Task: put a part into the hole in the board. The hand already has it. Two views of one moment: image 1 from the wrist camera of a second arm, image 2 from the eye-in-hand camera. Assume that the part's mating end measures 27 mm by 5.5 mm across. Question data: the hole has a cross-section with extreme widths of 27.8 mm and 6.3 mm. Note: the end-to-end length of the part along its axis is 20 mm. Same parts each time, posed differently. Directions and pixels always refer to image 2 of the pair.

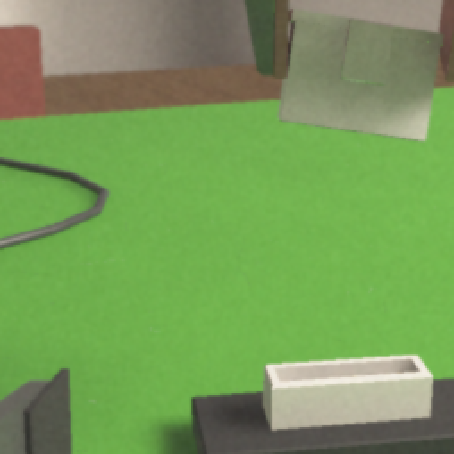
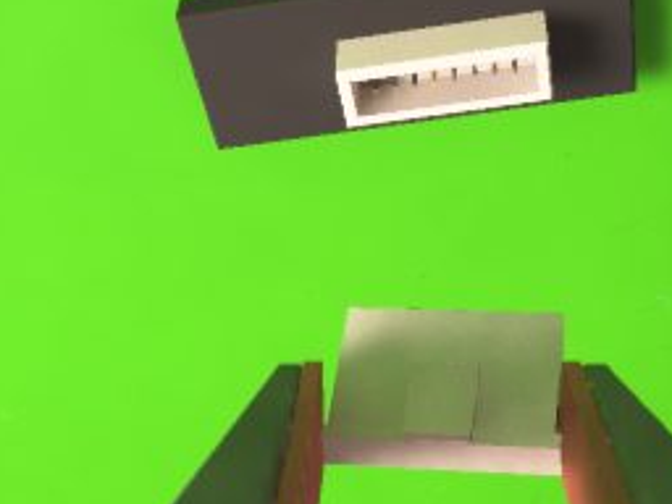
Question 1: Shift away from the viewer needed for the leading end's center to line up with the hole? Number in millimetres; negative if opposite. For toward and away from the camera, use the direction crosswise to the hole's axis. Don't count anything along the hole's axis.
-5

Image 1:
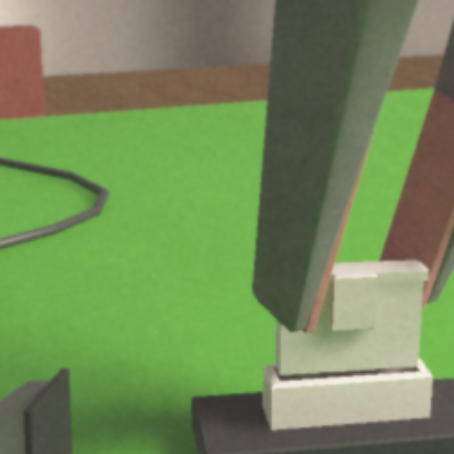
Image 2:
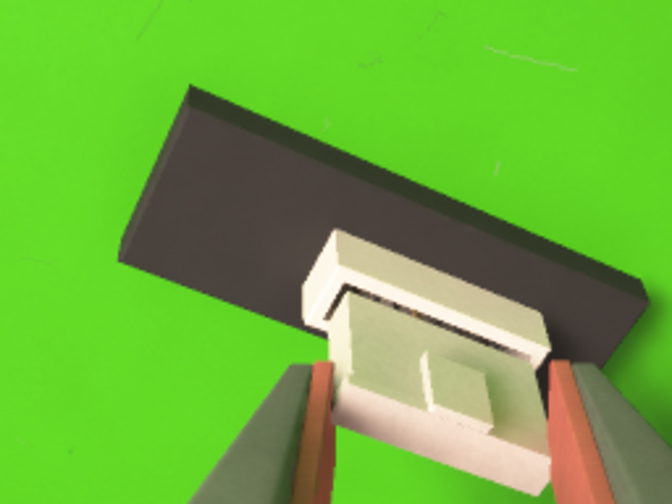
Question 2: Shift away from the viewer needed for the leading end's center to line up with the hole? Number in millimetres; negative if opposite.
0
